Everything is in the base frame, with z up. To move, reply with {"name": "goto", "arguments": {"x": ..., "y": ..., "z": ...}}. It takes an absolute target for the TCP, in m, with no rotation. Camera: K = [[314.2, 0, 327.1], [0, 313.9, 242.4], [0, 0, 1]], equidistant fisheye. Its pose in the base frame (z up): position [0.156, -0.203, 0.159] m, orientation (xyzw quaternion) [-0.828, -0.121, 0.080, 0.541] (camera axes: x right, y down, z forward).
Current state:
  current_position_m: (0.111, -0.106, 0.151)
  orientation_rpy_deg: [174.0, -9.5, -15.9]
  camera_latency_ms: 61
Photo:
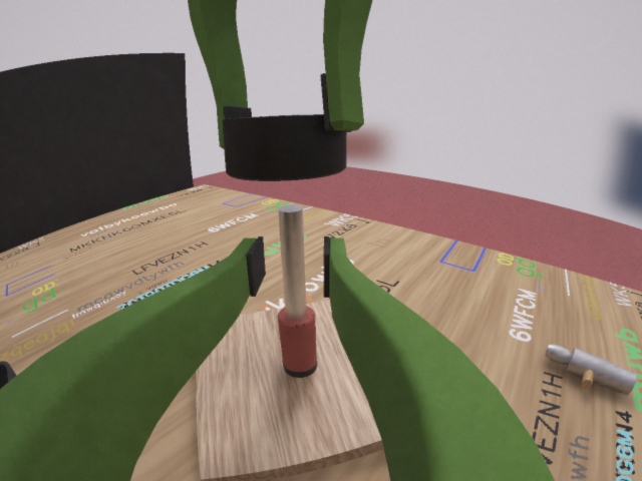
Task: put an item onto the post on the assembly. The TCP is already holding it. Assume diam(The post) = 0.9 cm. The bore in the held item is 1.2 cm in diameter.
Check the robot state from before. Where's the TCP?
(0.111, -0.106, 0.151)
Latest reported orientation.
[174.0, -9.5, -15.9]
